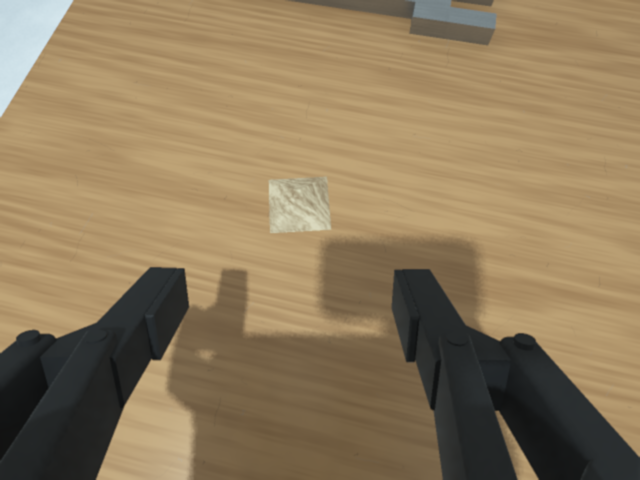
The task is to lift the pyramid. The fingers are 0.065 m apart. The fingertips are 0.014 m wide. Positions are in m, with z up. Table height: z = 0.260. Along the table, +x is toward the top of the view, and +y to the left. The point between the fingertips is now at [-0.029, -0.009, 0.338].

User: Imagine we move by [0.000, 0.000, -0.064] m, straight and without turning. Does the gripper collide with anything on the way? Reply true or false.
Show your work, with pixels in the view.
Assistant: Path of the gripper's tip: [289, 288] to [298, 329]
Height above the table: 0.078 m to 0.014 m
Nothing is in the way.
Answer: false

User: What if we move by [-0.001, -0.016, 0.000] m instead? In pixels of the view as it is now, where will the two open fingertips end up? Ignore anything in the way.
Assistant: [236, 289] and [441, 290]

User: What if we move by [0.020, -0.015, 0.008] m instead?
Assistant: [235, 220] and [440, 221]
